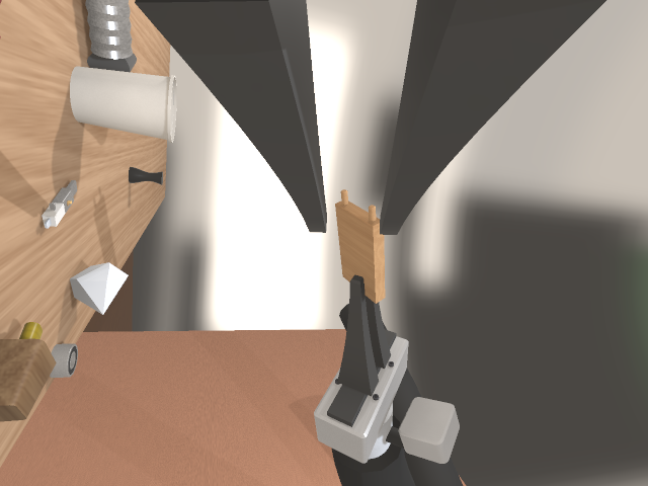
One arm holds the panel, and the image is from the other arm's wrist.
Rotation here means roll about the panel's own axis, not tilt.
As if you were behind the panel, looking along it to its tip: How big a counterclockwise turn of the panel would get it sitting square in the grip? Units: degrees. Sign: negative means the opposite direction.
-26
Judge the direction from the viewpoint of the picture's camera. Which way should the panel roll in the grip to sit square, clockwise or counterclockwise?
Counterclockwise
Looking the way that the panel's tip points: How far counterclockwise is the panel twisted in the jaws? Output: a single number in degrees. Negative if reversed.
+26
